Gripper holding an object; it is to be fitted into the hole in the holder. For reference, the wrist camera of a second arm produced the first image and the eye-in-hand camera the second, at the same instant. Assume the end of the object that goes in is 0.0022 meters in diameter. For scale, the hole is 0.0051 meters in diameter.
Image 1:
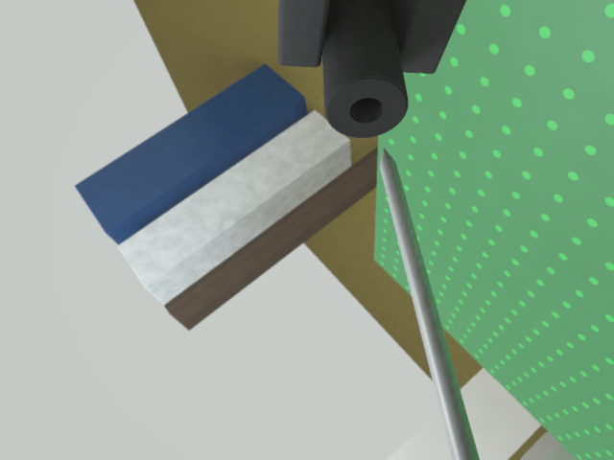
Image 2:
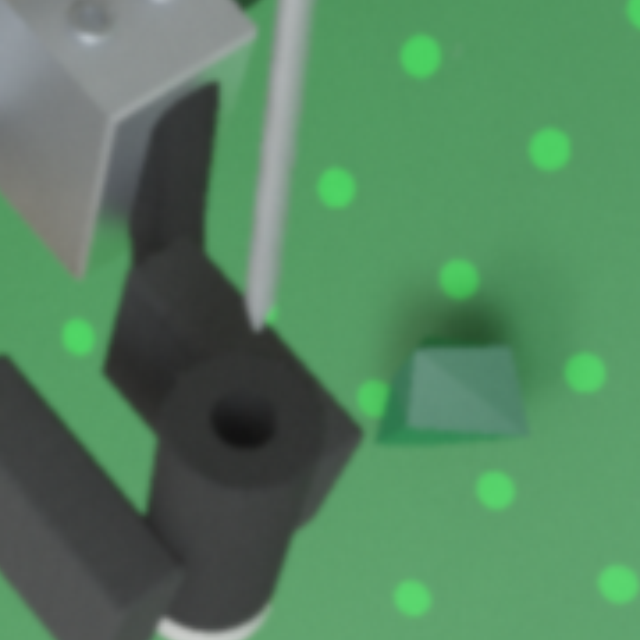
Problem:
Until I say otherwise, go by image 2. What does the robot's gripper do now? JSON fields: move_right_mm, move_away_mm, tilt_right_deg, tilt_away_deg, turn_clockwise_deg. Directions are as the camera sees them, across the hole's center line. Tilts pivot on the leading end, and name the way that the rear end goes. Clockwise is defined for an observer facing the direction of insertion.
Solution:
{"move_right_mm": 0.6, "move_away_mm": -2.1, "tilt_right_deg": 4, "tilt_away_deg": -7, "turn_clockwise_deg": 0}
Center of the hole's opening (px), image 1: (366, 110)
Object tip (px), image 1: (383, 148)
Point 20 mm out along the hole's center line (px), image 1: (379, 221)
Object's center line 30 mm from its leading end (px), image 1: (438, 355)
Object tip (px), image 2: (257, 329)
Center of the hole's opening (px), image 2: (244, 420)
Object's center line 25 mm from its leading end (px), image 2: (290, 53)
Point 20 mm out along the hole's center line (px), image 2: (281, 266)
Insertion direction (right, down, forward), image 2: [-0.10, 0.45, 0.89]
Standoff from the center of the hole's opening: 9.1 mm
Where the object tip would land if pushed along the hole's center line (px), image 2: (241, 394)
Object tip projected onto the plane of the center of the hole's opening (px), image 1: (377, 102)
